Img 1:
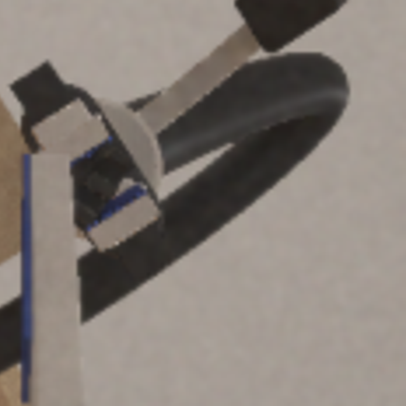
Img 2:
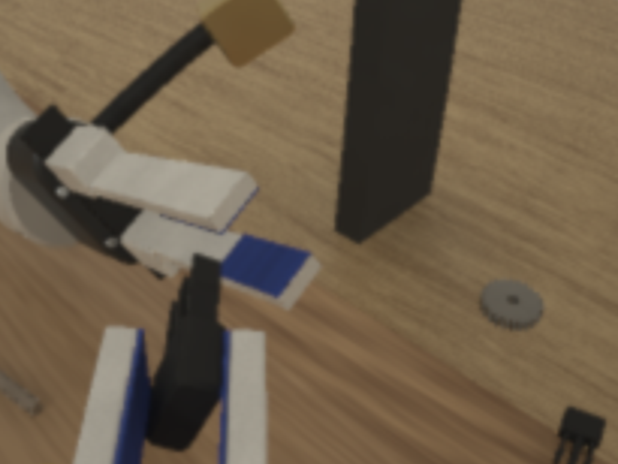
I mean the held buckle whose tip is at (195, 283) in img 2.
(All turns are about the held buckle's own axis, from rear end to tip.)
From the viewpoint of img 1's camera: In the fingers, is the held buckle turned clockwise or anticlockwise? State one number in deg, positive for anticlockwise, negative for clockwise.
22

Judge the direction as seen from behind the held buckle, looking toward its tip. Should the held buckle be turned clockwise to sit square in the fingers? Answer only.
no

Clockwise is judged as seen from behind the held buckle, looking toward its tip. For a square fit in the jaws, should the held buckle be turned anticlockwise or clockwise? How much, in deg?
22° anticlockwise

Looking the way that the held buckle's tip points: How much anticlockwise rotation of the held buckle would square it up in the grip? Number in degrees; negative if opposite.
22
